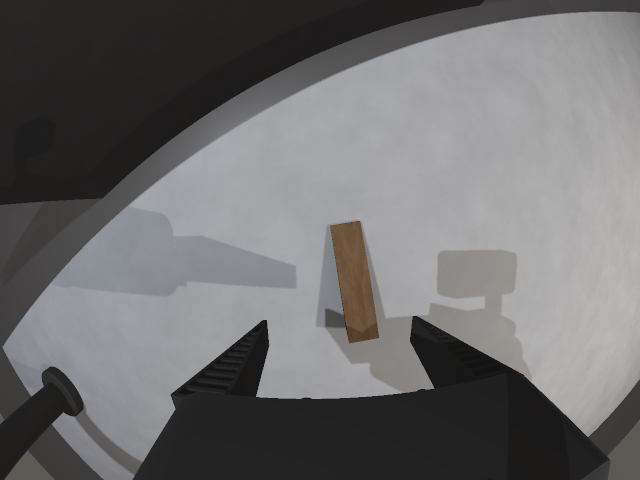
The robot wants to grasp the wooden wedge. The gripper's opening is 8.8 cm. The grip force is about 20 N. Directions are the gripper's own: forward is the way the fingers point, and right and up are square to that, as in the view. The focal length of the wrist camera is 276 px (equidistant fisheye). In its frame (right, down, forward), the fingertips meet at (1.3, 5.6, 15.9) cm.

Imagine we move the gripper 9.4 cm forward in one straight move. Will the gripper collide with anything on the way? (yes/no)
yes

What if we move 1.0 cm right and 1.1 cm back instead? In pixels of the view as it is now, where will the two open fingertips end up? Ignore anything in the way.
(282, 342) and (432, 335)

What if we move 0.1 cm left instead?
(266, 333) and (409, 328)

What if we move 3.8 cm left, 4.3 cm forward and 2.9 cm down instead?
(234, 338) and (344, 339)

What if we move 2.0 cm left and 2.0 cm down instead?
(239, 358) and (377, 358)

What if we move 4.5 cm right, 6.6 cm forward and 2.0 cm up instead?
(335, 273) and (437, 269)

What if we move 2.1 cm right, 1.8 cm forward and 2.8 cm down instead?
(305, 356) and (426, 349)

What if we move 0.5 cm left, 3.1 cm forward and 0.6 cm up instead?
(267, 305) and (391, 303)

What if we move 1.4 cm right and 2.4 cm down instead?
(293, 365) and (427, 357)
